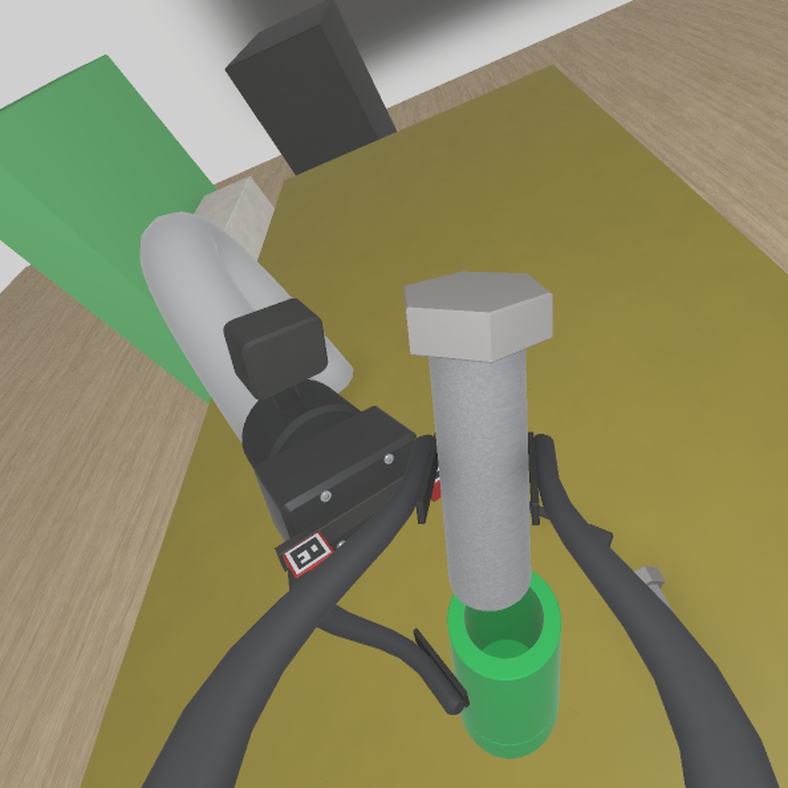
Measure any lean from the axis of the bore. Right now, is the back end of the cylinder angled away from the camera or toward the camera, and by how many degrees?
Away from the camera, 8 degrees

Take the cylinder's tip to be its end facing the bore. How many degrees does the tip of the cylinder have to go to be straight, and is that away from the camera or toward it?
8°, away from the camera

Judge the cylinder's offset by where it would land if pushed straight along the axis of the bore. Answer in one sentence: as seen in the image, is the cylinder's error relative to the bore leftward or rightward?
Its error is leftward.
